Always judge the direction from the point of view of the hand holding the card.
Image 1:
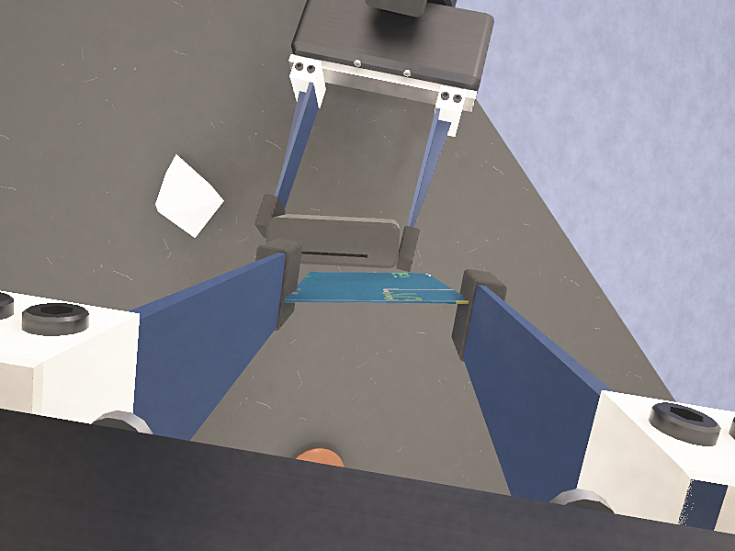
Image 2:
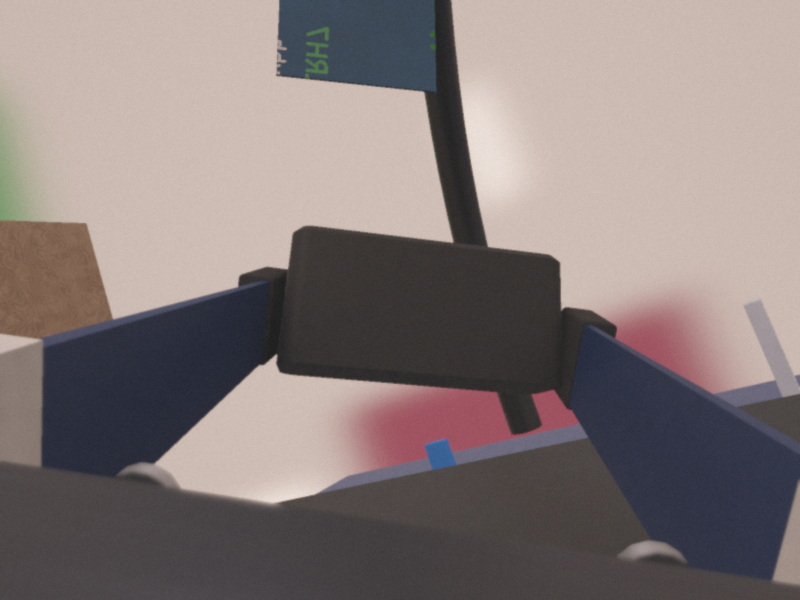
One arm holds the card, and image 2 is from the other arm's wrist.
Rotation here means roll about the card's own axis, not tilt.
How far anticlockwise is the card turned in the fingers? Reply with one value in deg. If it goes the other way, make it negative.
8
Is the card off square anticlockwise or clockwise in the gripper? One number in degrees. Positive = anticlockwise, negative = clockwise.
8
